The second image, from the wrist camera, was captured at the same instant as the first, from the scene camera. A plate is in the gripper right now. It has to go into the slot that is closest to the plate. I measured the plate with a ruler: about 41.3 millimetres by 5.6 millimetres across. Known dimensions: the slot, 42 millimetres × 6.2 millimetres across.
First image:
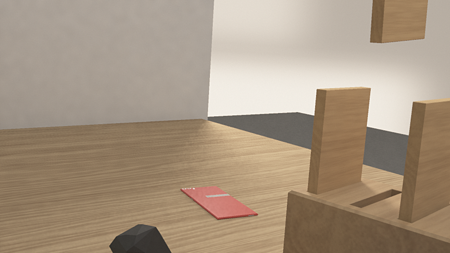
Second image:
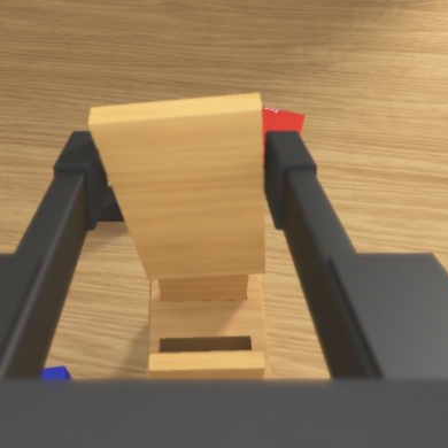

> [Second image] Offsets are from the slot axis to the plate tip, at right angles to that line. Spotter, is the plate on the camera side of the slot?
Yes
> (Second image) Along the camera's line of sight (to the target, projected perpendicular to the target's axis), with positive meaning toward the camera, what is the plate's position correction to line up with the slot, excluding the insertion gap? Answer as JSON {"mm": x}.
{"mm": -1}
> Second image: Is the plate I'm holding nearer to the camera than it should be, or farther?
It's nearer than it should be.
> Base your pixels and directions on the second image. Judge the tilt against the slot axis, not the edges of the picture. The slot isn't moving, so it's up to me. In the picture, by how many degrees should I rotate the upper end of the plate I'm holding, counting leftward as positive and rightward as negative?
-5°
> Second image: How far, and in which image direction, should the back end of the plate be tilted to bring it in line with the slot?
5° to the right
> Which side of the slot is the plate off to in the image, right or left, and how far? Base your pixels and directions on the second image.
Right, 1 mm
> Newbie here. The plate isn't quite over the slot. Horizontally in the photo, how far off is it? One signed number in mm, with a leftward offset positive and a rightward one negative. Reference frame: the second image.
-1 mm
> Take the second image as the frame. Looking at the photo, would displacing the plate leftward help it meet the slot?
Yes
